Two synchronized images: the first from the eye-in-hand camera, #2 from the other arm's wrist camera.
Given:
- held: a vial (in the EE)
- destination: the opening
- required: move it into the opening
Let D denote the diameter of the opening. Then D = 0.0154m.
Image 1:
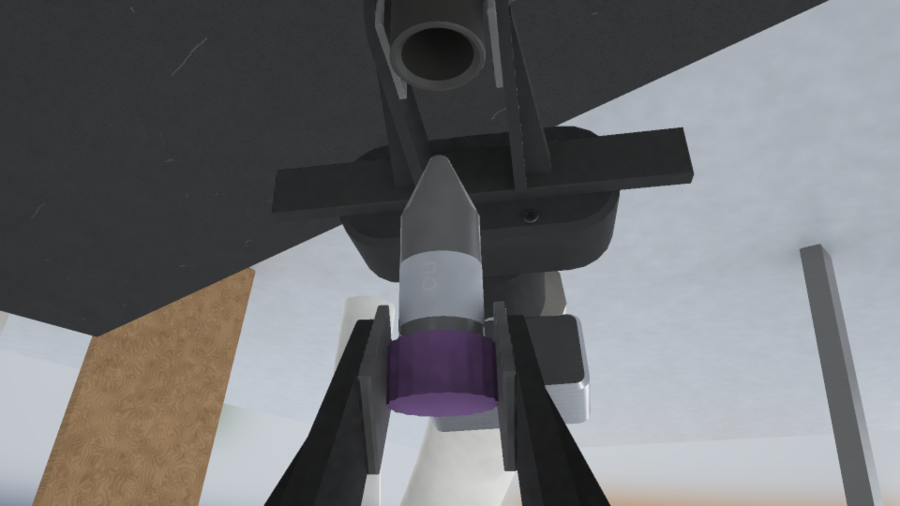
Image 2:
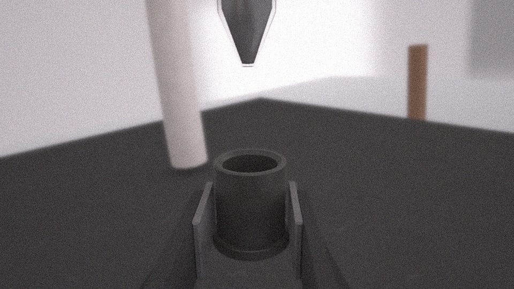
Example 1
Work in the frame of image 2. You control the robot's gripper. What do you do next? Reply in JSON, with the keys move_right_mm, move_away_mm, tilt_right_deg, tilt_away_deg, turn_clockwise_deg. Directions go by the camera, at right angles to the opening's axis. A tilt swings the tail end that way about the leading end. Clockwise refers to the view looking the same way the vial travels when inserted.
{"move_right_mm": 0.0, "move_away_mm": 0.0, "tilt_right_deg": 0, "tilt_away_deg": 0, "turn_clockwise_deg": 0}
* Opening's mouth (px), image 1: (437, 59)
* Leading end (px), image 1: (439, 160)
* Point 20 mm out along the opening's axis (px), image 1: (438, 137)
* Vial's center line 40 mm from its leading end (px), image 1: (442, 363)
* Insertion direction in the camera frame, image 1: [-0.02, -0.90, 0.44]
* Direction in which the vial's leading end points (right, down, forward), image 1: [-0.02, -0.90, 0.44]
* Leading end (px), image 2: (248, 66)
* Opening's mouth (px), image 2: (249, 160)
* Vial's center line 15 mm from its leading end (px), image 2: (246, 3)
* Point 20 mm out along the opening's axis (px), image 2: (248, 88)
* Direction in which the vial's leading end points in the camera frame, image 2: [0.01, 0.95, 0.32]
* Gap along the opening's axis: 25.5 mm
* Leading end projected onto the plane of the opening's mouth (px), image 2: (249, 160)
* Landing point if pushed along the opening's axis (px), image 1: (437, 59)
